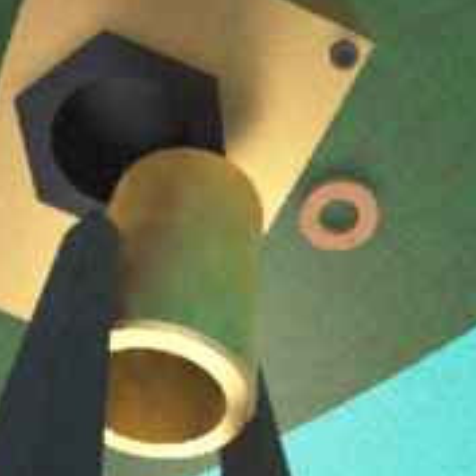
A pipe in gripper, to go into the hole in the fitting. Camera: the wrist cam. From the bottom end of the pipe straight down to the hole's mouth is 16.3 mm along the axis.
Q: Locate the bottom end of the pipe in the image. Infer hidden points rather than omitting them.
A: x=187, y=215

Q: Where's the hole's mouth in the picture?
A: x=121, y=144

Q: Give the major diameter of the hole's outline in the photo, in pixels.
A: 145 px

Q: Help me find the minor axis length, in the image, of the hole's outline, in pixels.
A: 128 px

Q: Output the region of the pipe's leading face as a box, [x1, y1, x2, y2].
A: [113, 148, 263, 273]

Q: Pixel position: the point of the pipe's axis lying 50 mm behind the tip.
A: x=155, y=379

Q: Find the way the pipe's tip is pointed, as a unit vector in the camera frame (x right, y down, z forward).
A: [0.14, -0.52, 0.84]

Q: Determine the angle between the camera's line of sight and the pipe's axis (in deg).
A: 35°

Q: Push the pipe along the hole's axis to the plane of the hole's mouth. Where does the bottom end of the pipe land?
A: x=192, y=180

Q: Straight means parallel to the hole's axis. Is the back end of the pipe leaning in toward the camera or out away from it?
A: away

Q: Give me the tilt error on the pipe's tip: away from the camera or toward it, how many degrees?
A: Toward the camera, 3°

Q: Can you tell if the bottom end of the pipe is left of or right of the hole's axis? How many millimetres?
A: Right, 18.9 mm

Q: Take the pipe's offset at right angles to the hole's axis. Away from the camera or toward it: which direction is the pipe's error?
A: Away from the camera.

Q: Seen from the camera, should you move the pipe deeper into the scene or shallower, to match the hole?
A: Shallower
